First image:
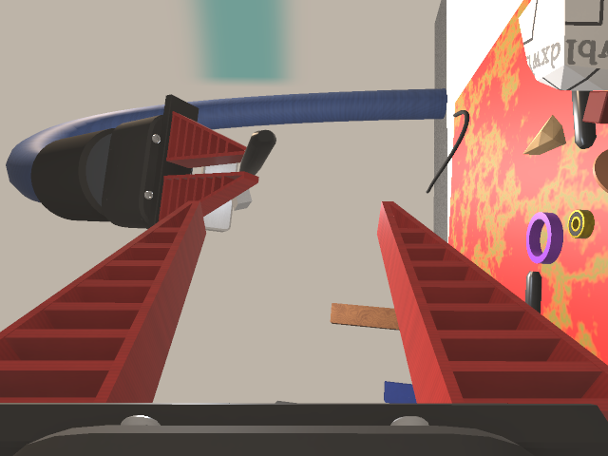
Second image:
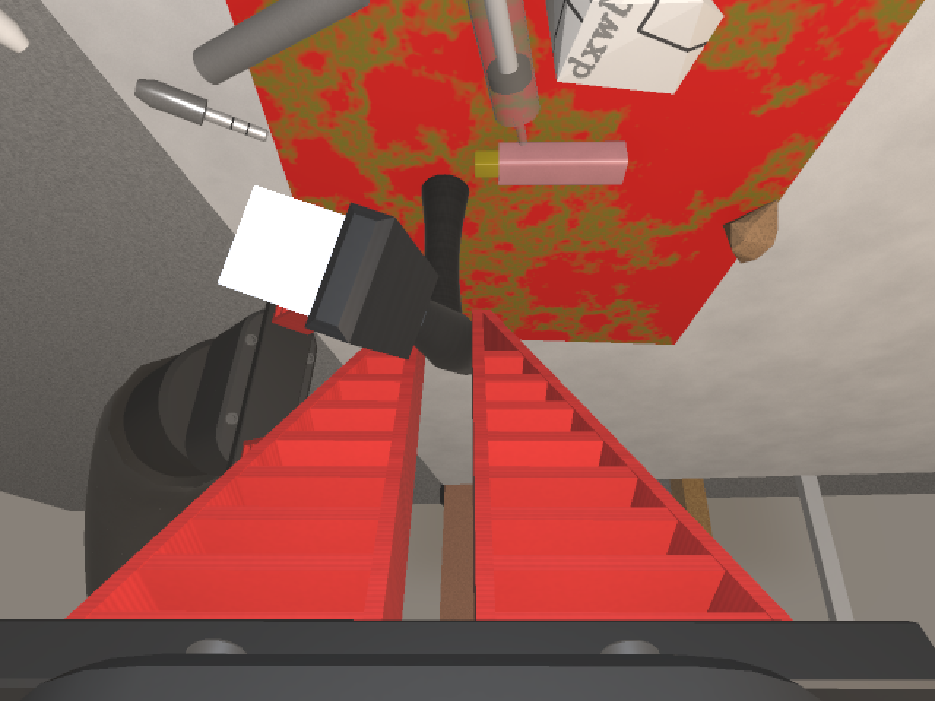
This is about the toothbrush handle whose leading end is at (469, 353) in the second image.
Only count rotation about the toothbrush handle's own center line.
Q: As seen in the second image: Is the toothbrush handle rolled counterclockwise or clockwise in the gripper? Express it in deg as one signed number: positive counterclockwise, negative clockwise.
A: -20
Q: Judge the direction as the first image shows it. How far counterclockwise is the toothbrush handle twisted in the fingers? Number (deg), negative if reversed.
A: 20
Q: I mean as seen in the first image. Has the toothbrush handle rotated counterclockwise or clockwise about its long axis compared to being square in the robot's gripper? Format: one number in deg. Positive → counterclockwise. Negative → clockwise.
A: 20
